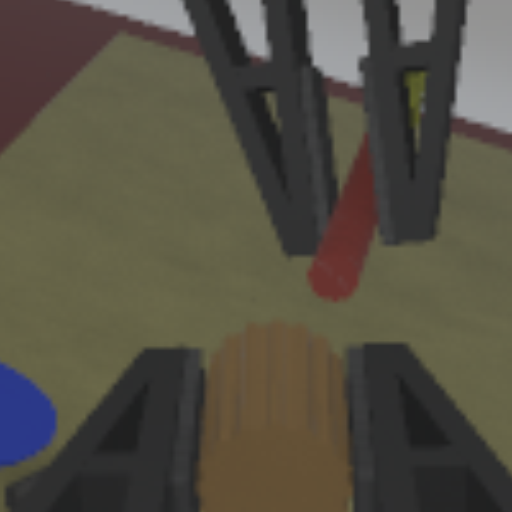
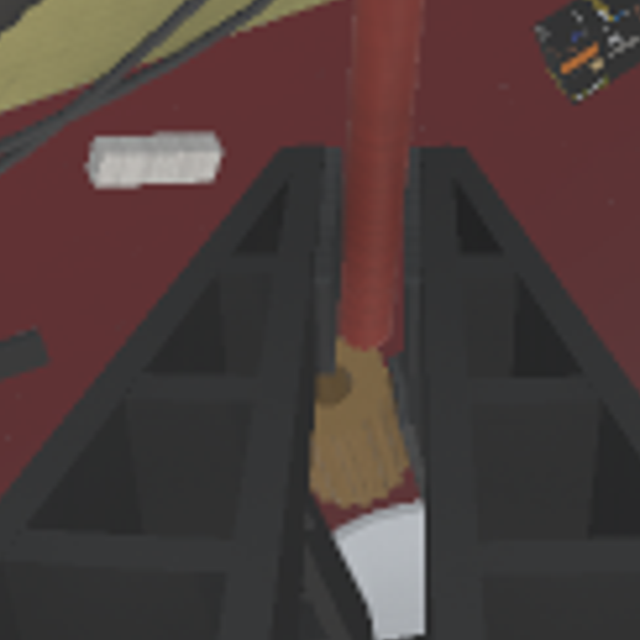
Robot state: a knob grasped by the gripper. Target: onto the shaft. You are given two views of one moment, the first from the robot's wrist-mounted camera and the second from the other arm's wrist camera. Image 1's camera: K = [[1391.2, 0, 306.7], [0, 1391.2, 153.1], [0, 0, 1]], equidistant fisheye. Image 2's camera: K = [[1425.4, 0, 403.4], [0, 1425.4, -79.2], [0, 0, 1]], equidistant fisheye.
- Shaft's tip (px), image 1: x=333, y=278
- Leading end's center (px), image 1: x=275, y=380
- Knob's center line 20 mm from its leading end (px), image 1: x=274, y=473
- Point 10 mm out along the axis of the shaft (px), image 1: x=320, y=313
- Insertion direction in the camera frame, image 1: [0.18, -0.36, 0.92]
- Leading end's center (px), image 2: x=327, y=384
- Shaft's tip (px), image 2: x=364, y=327
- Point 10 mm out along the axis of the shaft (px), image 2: x=361, y=369
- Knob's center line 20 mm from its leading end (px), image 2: x=351, y=448
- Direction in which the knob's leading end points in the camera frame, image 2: [-0.13, -0.73, -0.67]
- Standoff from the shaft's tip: 20.3 mm
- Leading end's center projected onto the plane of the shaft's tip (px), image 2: x=330, y=303
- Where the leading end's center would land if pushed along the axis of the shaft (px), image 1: x=305, y=304
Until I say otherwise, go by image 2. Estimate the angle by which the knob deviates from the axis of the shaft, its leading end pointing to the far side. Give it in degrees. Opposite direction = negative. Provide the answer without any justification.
-2
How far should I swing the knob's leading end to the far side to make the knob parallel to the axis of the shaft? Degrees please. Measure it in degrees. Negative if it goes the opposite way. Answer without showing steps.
2
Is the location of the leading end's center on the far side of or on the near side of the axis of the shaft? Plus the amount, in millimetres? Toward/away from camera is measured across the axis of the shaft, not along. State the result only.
Far side, 3.4 mm
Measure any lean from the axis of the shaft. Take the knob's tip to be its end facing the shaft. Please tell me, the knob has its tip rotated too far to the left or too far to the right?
Too far to the left.
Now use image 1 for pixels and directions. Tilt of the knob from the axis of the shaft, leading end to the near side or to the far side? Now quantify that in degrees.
Far side, 4°
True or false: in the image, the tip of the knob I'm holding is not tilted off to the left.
False
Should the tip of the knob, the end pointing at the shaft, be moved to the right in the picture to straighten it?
Yes
